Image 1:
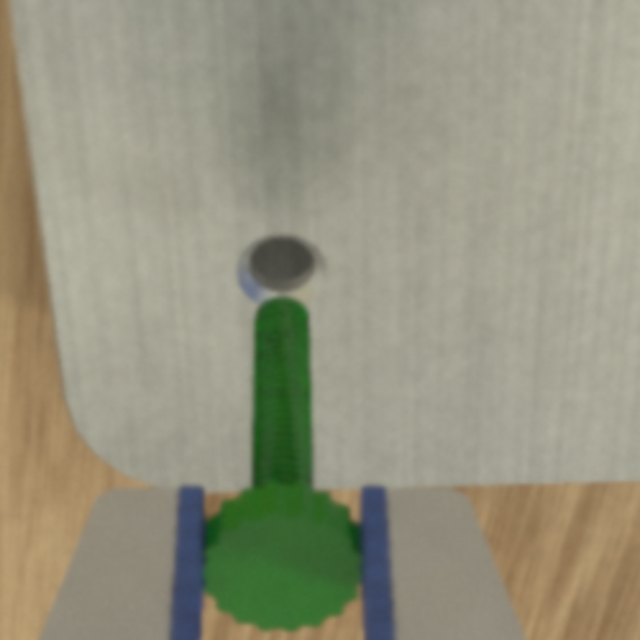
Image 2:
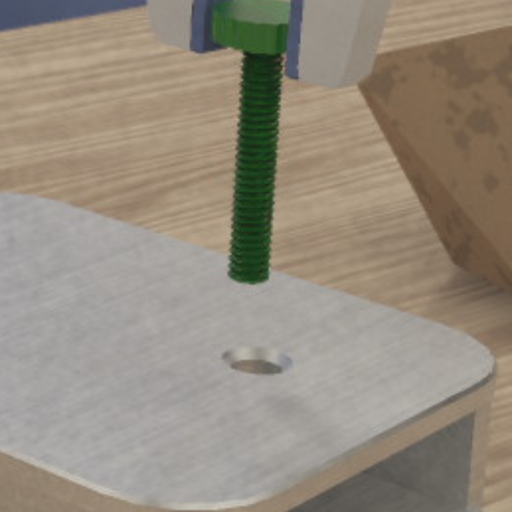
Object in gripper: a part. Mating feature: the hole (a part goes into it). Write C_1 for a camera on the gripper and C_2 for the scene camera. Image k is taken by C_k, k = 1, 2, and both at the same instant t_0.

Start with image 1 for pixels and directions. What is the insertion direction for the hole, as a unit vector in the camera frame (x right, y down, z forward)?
[0.00, -0.62, 0.78]
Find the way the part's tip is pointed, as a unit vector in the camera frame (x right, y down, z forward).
[0.00, -0.62, 0.78]
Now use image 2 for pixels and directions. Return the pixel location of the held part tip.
[248, 277]
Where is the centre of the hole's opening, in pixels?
[257, 360]
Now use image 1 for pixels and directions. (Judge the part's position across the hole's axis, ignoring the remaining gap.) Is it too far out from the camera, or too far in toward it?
Too far in toward the camera, 2 mm.
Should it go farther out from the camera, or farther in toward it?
Farther out from the camera, 2 mm.
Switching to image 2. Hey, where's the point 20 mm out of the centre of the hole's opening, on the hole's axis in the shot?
[270, 159]
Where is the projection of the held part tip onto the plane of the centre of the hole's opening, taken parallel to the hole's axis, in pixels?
[242, 366]
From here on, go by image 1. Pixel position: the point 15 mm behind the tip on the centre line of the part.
[282, 456]
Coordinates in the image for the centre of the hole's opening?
[281, 272]
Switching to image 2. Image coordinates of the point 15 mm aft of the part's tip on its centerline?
[258, 123]
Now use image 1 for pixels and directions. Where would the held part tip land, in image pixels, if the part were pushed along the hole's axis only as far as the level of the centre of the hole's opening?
[281, 246]
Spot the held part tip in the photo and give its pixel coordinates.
[281, 317]
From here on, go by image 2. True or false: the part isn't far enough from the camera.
True
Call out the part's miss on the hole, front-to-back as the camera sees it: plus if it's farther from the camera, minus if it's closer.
-2 mm
